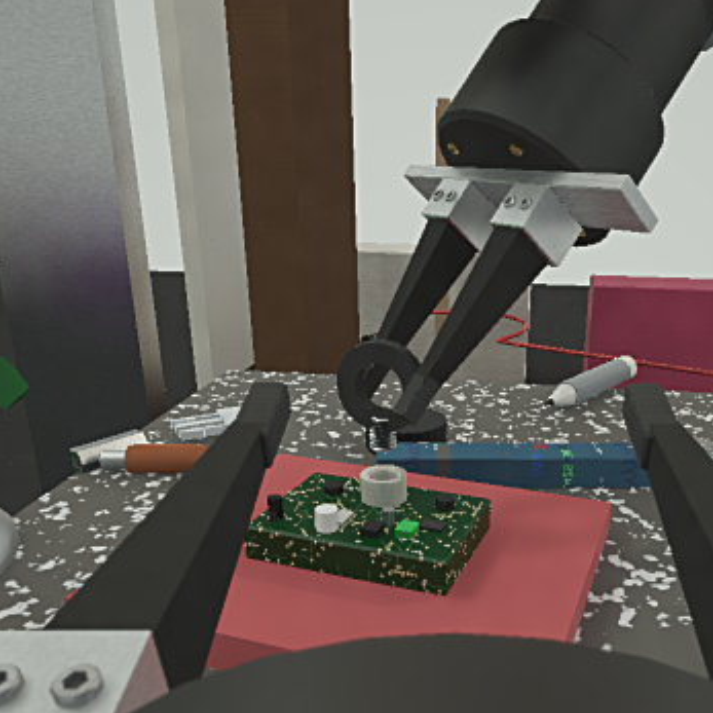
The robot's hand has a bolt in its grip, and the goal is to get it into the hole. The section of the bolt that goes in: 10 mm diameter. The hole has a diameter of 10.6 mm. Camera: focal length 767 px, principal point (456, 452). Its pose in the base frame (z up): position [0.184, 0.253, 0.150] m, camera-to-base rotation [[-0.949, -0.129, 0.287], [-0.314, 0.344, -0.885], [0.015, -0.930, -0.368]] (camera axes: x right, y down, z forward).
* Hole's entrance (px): (383, 473)
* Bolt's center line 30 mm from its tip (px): (381, 367)
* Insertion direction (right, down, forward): [-0.02, 0.93, 0.37]
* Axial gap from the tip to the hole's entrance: 10.8 mm
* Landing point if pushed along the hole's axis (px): (383, 473)
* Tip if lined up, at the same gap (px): (383, 447)
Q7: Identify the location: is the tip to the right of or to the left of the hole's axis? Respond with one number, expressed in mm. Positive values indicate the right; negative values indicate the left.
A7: 0.0
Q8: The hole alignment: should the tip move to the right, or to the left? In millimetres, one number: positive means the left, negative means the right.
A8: 0.0
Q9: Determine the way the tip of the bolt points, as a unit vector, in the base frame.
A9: [0.00, 0.00, -1.00]
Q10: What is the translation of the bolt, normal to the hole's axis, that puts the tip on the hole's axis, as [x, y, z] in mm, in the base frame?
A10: [0.0, 0.0, 0.0]
